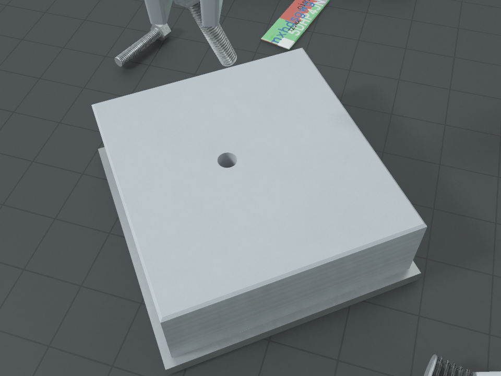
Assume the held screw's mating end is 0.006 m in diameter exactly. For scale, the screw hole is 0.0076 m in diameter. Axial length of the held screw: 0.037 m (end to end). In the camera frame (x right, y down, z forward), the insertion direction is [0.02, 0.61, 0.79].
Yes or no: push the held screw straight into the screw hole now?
No. Swing the held screw's rear end 19° right and 9° away from the camera, pivoting on its tip. Shift the held screw 2.7 mm left and 7.7 mm towards the camera. Then slide it straight in.
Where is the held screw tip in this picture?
(229, 59)
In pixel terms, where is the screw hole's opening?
(227, 160)
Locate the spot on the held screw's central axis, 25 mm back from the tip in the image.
(199, 7)
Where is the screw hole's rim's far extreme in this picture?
(226, 152)
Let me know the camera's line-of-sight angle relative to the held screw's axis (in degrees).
44°
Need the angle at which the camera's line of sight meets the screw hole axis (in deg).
40°
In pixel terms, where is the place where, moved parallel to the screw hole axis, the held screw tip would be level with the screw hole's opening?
(233, 144)
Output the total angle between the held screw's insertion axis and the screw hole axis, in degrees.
21°
